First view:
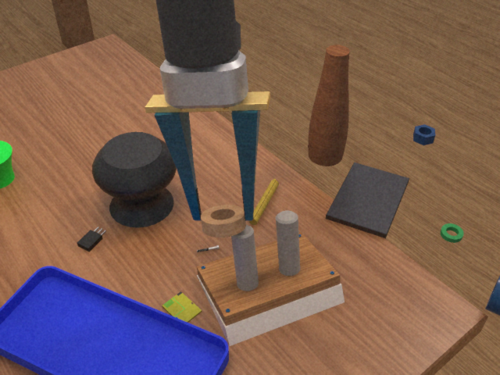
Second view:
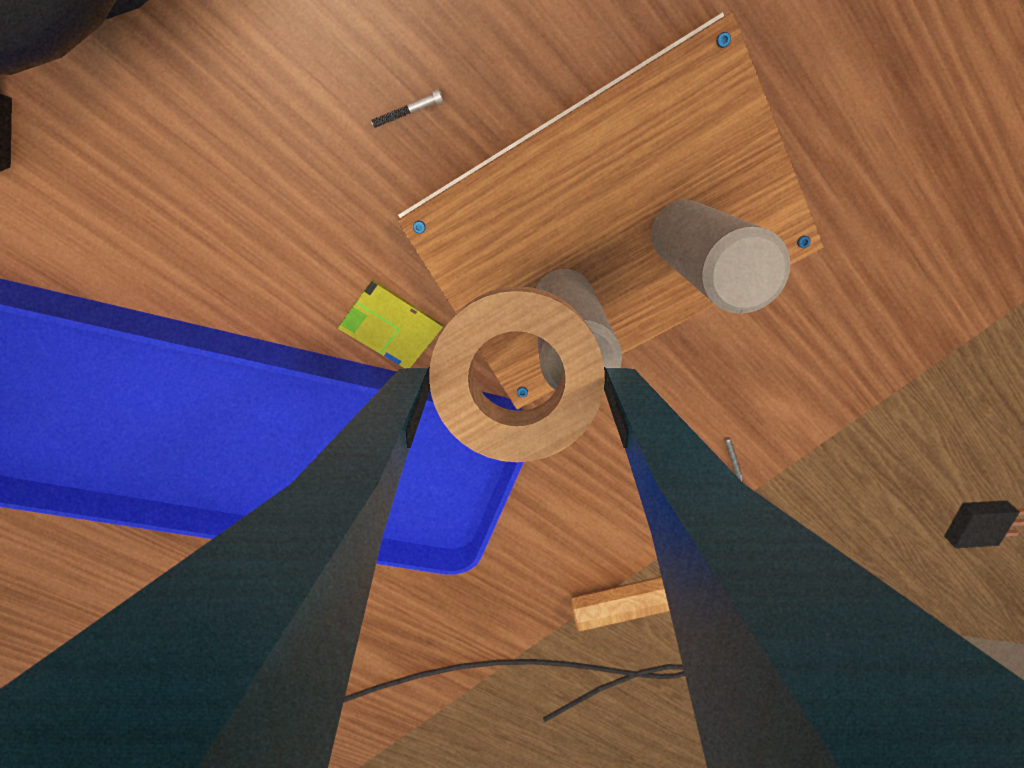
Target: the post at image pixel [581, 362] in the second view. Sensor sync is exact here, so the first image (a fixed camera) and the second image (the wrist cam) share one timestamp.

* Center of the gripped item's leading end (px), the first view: (224, 227)
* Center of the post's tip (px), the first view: (242, 229)
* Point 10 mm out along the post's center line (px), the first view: (241, 220)
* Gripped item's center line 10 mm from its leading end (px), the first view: (223, 217)
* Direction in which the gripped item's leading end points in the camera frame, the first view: [0.09, 0.92, 0.39]
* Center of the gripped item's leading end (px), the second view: (518, 367)
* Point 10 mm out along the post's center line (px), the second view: (585, 377)
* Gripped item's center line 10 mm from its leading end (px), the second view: (517, 376)
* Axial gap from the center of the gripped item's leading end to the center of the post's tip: 3 mm
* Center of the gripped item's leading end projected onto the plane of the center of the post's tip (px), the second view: (518, 363)
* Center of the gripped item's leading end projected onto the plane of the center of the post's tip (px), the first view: (224, 229)
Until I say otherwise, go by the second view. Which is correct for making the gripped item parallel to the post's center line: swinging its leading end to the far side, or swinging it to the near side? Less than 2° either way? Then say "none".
Near side
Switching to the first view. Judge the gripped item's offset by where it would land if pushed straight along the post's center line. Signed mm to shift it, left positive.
-16 mm
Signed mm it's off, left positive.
16 mm
